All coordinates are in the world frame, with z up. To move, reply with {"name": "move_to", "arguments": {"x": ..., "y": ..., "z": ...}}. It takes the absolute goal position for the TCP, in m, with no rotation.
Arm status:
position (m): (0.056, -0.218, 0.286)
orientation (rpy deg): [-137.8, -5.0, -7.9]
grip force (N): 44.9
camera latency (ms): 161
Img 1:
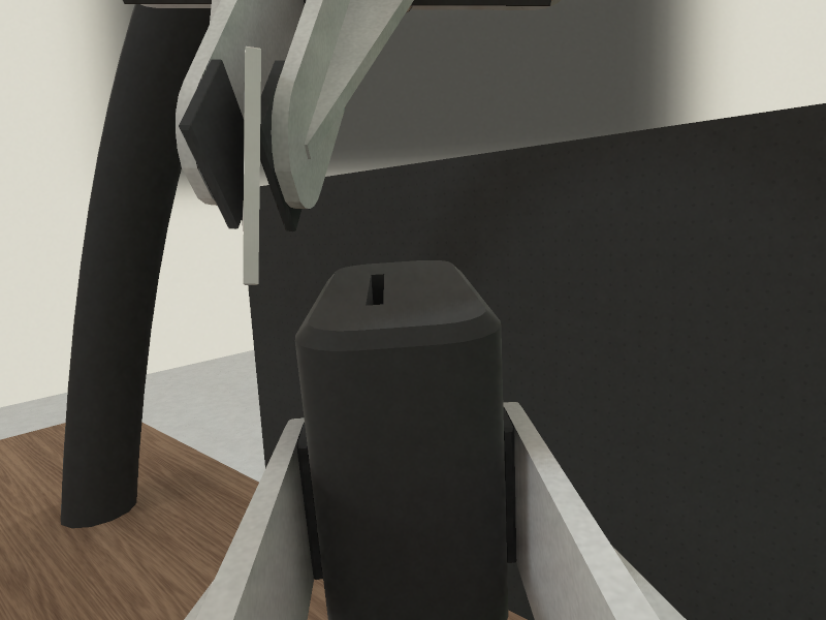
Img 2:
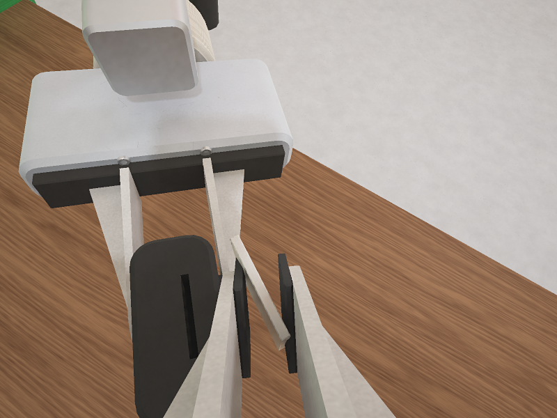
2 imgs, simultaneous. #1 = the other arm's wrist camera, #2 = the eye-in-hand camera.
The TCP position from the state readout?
(0.056, -0.218, 0.286)

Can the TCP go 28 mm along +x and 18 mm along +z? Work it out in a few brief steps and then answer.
Now at (0.056, -0.218, 0.286)
Move by (0.028, 0.000, 0.018)
x: 0.056 + 0.028 = 0.084
y: -0.218 + 0.000 = -0.218
z: 0.286 + 0.018 = 0.304
Answer: {"name": "move_to", "arguments": {"x": 0.084, "y": -0.218, "z": 0.304}}
